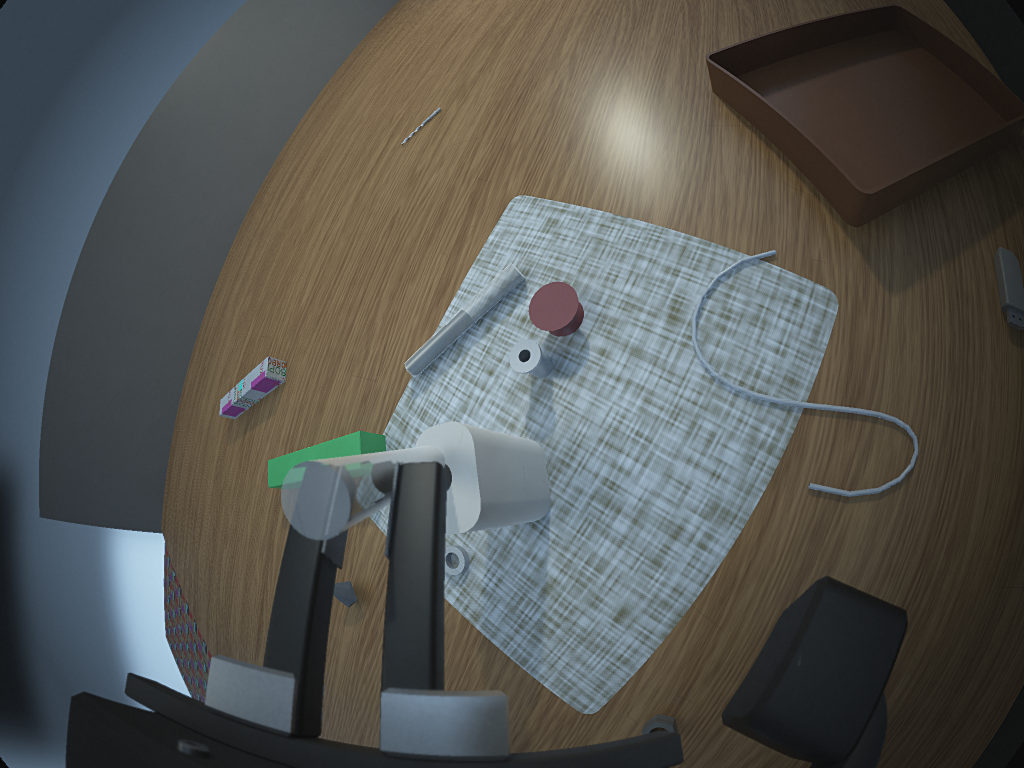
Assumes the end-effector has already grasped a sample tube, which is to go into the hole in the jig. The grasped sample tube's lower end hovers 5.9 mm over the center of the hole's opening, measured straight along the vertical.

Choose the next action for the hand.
Swing the sample tube's rear end 6° toward the top of the picture and 30° to the far side, pivoting on its tip. Shift the sample tube 6.4 mm toward the bottom of the picture. Then slide it straight in.
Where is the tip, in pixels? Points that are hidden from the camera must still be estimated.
(429, 461)
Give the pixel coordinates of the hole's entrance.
(438, 478)
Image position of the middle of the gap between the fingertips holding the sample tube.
(375, 473)
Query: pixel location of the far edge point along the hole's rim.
(426, 476)
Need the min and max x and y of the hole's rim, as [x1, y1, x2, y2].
[426, 461, 452, 494]
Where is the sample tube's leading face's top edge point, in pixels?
(430, 447)
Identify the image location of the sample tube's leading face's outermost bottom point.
(428, 475)
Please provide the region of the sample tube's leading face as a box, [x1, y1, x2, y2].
[415, 447, 443, 475]
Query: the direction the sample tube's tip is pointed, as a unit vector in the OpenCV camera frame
[0.00, 0.13, 0.99]
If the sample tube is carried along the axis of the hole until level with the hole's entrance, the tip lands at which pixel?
(439, 462)
